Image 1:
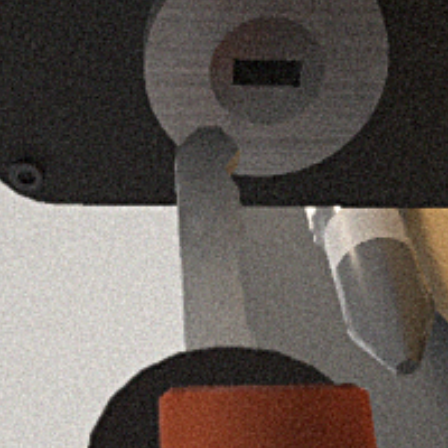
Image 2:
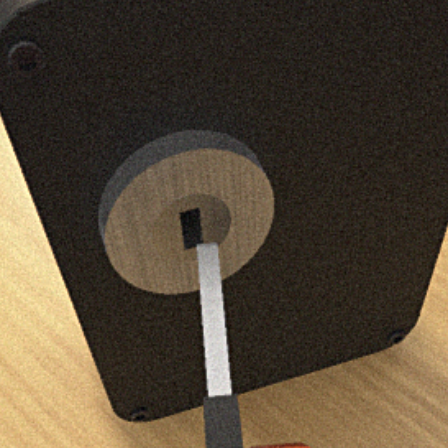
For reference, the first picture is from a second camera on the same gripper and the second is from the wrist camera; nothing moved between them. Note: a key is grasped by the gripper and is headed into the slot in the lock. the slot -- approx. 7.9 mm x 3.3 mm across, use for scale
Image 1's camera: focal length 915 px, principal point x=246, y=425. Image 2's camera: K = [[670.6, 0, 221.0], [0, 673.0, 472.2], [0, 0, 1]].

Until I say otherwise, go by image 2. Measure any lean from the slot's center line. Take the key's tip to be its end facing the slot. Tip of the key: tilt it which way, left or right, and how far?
14° to the left

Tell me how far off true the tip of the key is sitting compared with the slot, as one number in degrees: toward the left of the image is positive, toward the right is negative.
-14°

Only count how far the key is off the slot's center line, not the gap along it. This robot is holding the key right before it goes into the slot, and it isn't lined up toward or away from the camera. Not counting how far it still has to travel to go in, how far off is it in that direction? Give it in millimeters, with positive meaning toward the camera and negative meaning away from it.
+7 mm

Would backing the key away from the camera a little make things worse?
No

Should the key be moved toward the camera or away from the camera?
away from the camera
